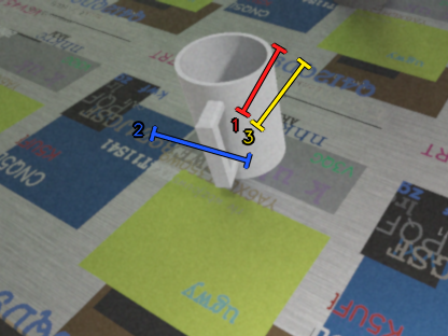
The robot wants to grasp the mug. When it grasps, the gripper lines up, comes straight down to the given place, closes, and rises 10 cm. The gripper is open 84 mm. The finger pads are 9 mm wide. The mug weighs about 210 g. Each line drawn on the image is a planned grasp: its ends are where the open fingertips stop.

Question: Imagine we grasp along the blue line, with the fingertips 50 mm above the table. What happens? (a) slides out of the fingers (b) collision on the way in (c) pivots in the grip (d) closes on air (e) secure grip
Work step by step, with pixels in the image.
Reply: Open fingertips: [153, 133] and [248, 160]
Way in: clear.
The fingers overlap it by 33 mm from their tips.
Width at the pads: 12 mm
Once gripped, the pads press on it head-on.
Weight: about 210 g
Center of mass: [235, 119], 49 mm horizontally from the middle of where it's gripped
The pads can hold that.
Answer: e
